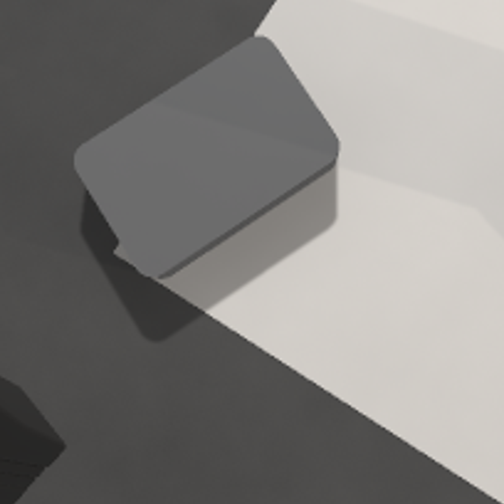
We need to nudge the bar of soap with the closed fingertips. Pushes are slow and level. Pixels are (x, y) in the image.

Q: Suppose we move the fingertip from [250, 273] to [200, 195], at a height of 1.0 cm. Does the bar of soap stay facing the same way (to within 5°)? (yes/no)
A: no

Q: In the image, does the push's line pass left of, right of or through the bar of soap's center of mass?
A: Left of it

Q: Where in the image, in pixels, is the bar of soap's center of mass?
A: [209, 157]
